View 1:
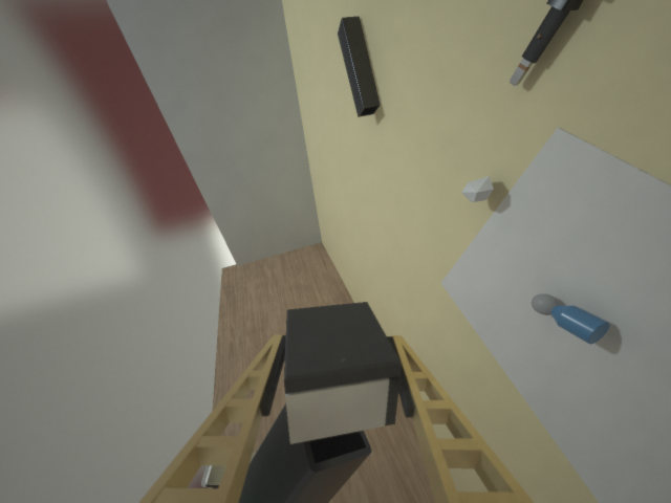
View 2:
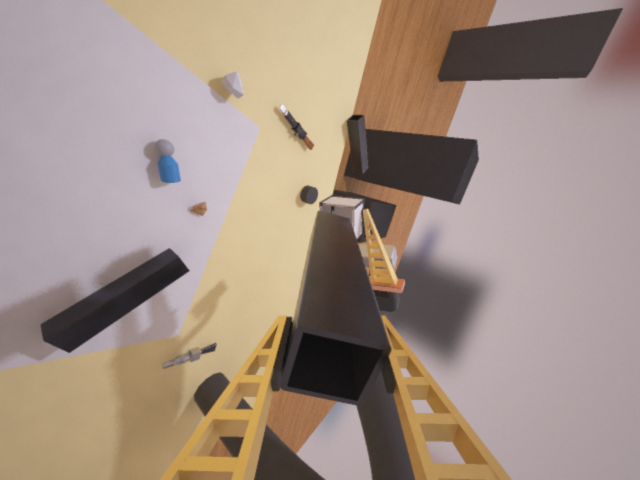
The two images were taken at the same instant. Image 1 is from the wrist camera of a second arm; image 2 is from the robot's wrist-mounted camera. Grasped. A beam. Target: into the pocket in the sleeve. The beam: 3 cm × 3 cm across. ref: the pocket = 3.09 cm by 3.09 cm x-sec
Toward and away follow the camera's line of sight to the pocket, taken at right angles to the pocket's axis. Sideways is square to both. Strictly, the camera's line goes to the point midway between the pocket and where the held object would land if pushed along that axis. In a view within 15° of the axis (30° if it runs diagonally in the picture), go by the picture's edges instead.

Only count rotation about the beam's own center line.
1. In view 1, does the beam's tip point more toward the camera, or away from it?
Toward

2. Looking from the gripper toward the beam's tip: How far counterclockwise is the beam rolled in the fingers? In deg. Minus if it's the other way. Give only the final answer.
-16

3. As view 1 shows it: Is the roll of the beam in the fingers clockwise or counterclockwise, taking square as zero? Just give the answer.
Counterclockwise
